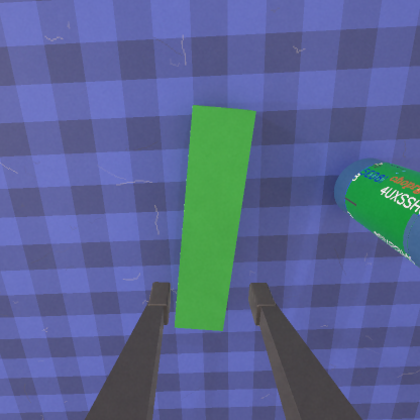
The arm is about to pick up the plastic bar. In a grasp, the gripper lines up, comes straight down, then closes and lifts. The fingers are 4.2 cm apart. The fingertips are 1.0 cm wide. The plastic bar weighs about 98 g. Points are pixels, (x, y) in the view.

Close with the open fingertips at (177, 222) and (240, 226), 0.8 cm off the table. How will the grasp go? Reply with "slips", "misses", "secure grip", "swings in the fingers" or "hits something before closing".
secure grip
